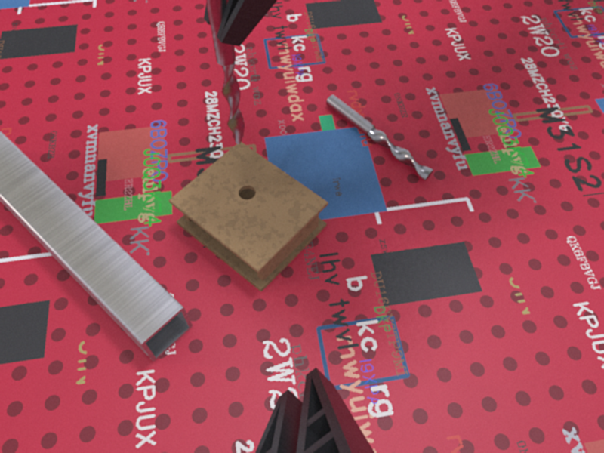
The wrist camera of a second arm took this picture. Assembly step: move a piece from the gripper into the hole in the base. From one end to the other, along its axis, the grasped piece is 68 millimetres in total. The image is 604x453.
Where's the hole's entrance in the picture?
(247, 192)
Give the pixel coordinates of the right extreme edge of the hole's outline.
(255, 191)
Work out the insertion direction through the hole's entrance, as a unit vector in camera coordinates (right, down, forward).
[-0.01, 0.53, 0.85]
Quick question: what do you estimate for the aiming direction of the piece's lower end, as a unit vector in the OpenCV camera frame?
[-0.01, 0.53, 0.85]
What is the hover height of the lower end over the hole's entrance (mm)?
29.1 mm
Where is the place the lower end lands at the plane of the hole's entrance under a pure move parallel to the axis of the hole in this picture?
(244, 183)
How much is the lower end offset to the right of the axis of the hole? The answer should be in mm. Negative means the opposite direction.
-0.5
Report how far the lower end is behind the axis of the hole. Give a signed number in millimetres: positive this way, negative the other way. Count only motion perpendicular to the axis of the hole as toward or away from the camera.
4.9
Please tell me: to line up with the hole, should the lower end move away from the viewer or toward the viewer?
toward
